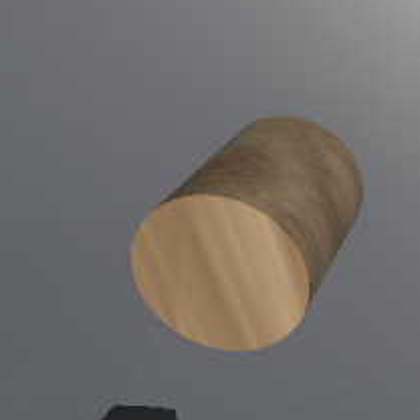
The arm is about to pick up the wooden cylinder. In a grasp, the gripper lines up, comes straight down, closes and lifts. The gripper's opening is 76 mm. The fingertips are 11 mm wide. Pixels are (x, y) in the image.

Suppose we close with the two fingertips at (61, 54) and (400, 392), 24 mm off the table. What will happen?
It's held firmly, and lifts cleanly.
